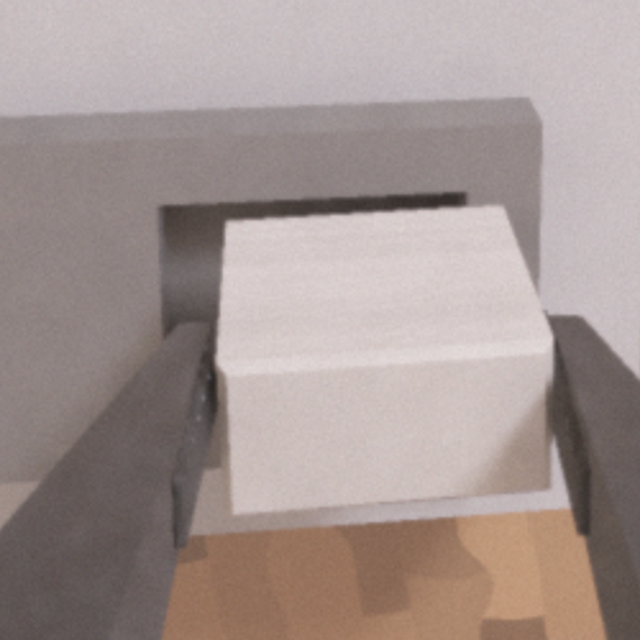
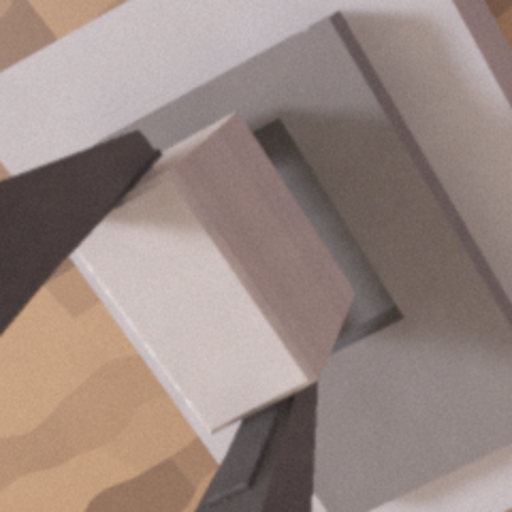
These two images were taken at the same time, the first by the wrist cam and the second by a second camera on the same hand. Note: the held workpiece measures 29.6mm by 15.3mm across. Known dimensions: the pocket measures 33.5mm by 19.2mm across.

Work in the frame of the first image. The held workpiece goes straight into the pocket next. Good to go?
No. Move the held workpiece 5.6 mm left. Then guide it straight in.
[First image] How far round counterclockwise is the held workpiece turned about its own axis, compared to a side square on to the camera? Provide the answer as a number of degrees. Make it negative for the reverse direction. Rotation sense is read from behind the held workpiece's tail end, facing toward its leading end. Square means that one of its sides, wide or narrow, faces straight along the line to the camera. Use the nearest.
-6.4
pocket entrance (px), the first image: (315, 279)
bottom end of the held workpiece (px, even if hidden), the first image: (366, 275)
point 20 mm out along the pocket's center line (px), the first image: (321, 378)
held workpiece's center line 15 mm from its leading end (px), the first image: (377, 347)
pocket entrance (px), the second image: (285, 251)
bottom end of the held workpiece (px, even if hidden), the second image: (252, 227)
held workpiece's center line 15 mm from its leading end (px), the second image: (224, 265)
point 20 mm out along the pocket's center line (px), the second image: (251, 305)
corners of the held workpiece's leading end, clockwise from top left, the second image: (153, 164), (237, 117), (348, 287), (267, 329)
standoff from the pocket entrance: 2.1 mm
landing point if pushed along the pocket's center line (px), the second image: (256, 222)
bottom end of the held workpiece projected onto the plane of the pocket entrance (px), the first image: (365, 266)
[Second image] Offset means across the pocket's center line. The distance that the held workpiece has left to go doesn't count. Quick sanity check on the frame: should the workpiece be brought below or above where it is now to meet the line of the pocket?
Below
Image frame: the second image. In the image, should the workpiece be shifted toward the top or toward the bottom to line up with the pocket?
Toward the bottom
